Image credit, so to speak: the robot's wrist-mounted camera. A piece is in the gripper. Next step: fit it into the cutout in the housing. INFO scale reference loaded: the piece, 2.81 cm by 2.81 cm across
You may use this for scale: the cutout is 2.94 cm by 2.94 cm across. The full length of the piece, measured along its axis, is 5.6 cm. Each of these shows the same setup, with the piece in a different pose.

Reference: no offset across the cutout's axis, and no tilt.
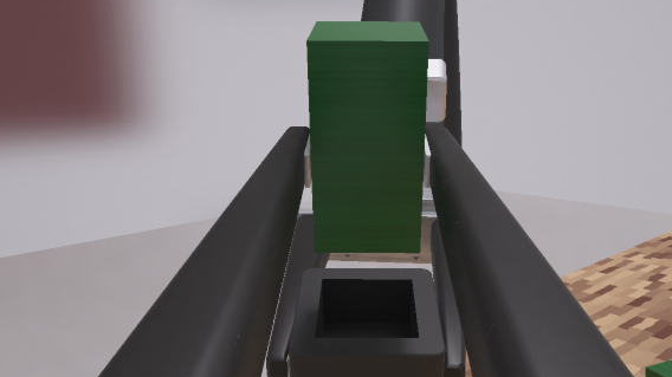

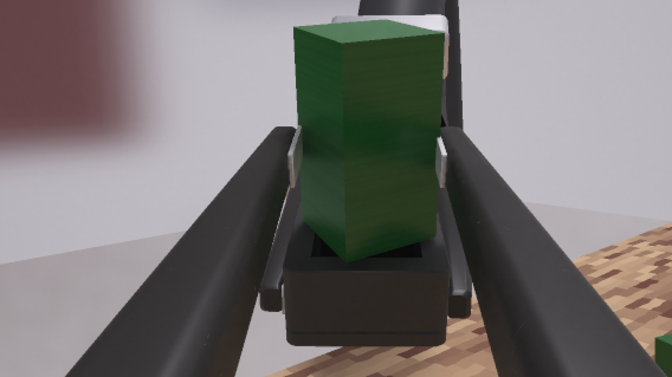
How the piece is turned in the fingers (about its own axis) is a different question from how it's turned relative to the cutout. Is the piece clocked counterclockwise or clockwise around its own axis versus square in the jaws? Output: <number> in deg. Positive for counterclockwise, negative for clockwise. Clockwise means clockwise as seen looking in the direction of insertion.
29

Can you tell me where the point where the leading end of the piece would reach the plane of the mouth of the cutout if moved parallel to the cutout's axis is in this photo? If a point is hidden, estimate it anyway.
(367, 230)

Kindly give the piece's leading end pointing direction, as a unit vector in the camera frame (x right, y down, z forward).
[0.00, 0.93, 0.36]
